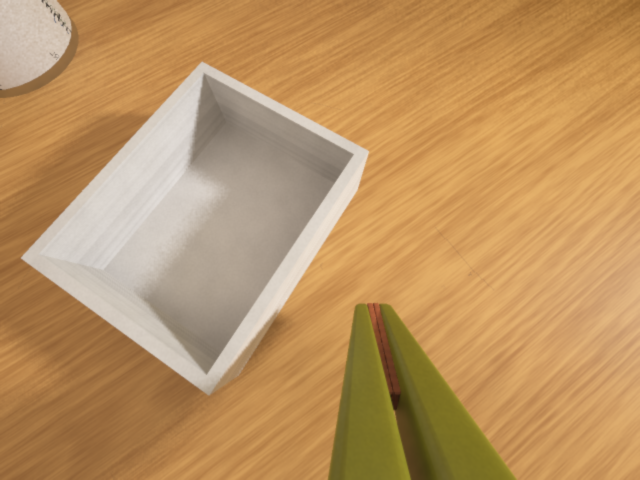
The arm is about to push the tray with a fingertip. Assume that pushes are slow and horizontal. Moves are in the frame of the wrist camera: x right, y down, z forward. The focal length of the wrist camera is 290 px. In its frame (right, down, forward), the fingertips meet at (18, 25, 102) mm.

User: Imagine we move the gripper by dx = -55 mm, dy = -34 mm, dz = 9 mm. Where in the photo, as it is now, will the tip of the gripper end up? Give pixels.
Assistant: (224, 216)

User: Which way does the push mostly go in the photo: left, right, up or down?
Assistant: left

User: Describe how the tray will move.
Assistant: It slides along with almost no turn.

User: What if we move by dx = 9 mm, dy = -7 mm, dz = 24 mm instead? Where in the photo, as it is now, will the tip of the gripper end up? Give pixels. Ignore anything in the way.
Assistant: (382, 280)

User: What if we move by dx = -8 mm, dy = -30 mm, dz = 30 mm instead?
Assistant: (343, 228)

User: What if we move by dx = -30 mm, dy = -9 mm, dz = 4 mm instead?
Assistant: (288, 282)
